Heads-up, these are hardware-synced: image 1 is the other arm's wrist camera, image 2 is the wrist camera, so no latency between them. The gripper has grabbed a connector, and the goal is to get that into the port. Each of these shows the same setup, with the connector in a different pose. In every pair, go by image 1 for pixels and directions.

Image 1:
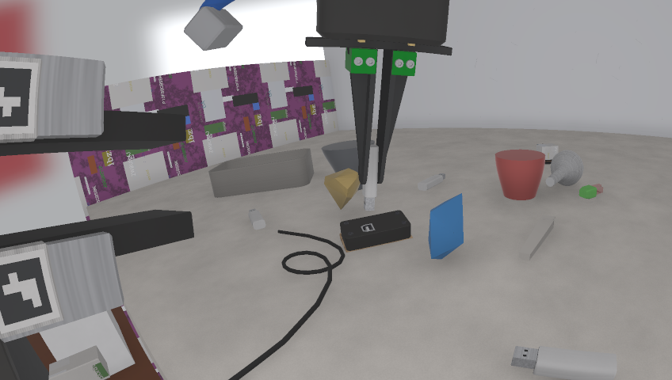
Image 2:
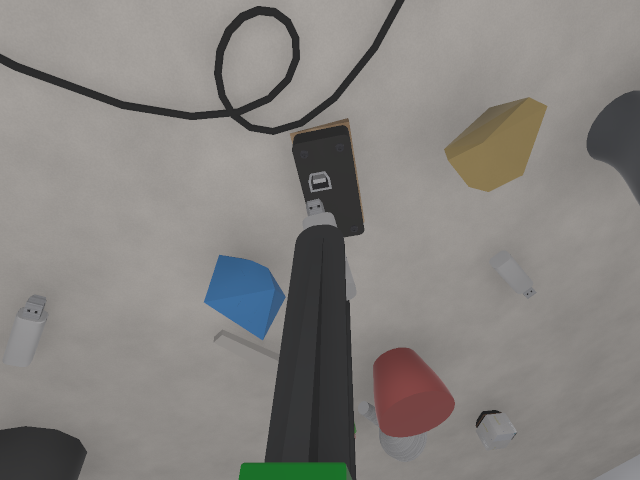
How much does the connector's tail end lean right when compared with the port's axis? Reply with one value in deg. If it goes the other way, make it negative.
6
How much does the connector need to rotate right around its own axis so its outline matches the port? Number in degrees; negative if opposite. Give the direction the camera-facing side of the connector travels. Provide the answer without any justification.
1
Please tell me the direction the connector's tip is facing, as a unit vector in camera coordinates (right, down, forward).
[-0.01, 0.95, 0.30]

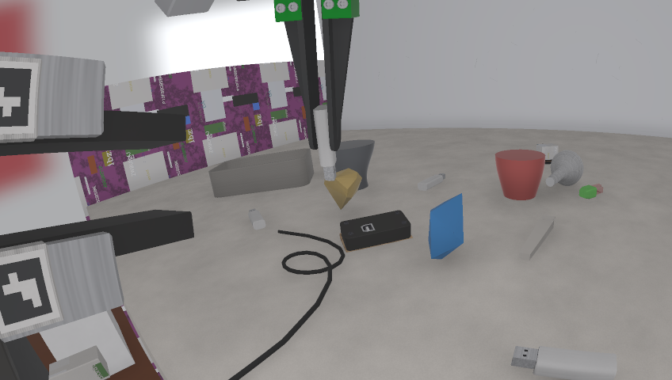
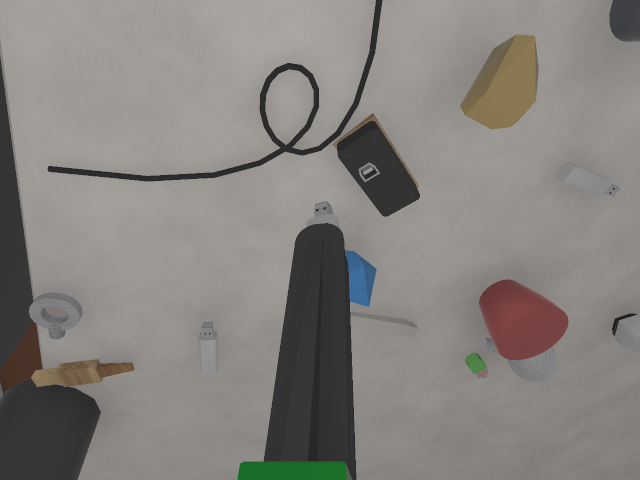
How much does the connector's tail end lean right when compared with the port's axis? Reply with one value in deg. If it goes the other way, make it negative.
0
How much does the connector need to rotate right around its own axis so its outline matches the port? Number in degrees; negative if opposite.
20
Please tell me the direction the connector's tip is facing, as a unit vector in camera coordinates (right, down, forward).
[0.10, 0.88, 0.47]

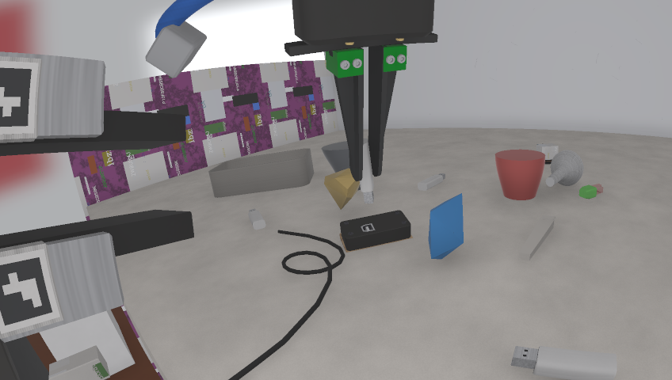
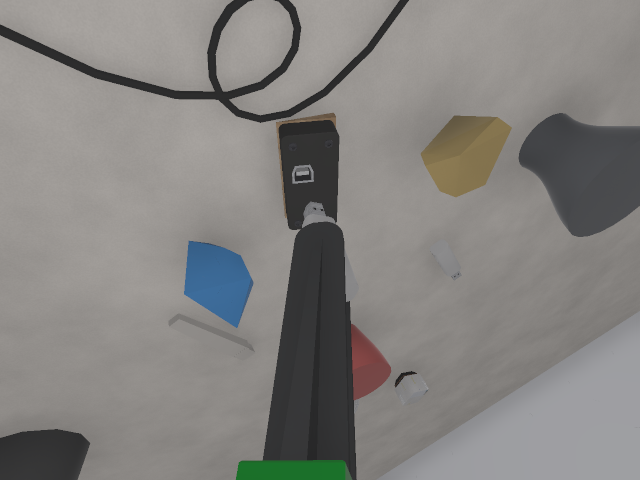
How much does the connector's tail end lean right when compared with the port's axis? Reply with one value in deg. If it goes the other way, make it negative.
-3
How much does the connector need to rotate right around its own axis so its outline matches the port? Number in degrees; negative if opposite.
20
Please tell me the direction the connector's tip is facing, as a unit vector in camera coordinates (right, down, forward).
[0.16, 0.88, 0.44]
